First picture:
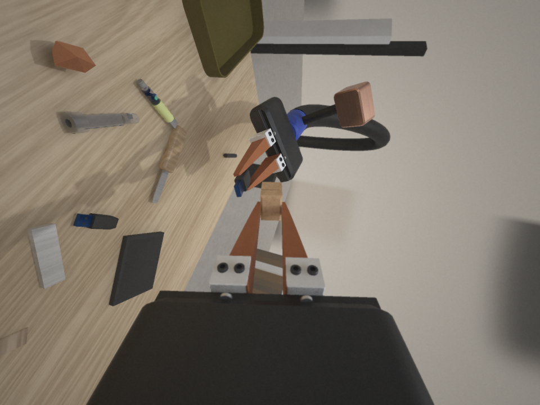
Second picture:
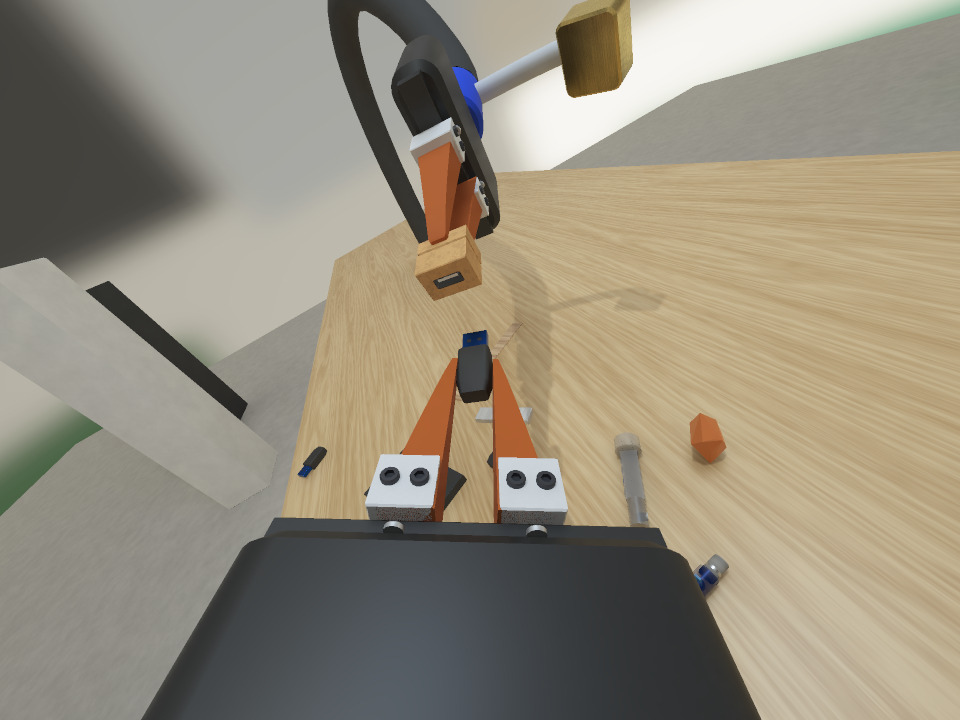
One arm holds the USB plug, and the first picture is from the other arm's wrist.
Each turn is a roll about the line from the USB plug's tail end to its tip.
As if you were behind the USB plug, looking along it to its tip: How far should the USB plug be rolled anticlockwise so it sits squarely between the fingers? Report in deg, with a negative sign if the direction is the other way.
-15.0
